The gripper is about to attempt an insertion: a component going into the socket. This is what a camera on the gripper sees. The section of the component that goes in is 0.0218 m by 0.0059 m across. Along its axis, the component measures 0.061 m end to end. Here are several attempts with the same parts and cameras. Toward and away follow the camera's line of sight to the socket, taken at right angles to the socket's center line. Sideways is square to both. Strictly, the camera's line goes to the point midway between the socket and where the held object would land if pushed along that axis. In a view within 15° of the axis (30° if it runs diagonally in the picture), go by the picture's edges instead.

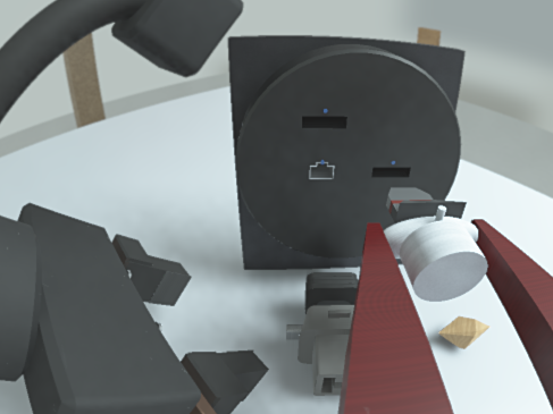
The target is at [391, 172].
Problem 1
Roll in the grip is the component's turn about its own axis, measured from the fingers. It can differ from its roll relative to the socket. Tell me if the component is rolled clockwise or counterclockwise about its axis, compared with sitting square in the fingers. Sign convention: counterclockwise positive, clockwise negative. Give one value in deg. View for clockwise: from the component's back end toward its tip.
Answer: 0
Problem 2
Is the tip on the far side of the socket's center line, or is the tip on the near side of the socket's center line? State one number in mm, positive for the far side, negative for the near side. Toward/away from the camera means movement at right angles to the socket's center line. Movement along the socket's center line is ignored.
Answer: 0.0
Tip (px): [402, 190]
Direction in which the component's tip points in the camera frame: [-0.01, -0.53, 0.85]
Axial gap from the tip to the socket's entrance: 19.4 mm

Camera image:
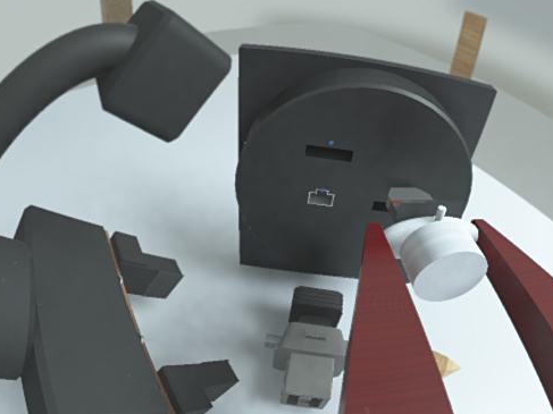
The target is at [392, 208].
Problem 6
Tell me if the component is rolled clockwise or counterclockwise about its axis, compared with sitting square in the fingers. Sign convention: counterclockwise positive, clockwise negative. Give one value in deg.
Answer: 0
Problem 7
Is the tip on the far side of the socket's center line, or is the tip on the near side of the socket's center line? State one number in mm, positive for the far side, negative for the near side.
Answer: -12.0
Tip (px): [402, 190]
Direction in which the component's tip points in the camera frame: [-0.01, -0.53, 0.85]
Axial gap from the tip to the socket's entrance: 2.5 mm

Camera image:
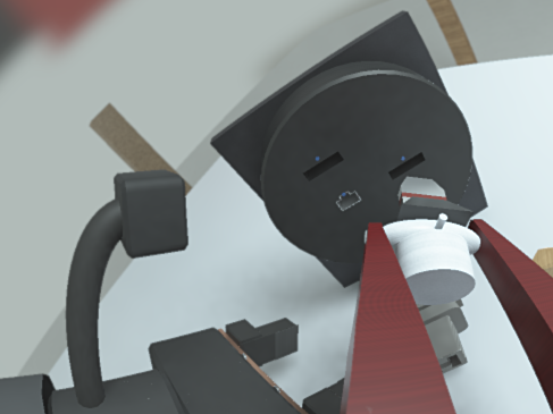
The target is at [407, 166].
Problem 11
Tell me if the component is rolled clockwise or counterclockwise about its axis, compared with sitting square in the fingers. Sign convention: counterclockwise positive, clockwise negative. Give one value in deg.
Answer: 1
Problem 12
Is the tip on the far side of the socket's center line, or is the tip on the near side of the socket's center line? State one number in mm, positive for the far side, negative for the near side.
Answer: -5.8
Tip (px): [418, 180]
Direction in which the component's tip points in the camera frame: [0.17, -0.68, 0.71]
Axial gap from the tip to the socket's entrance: 23.2 mm
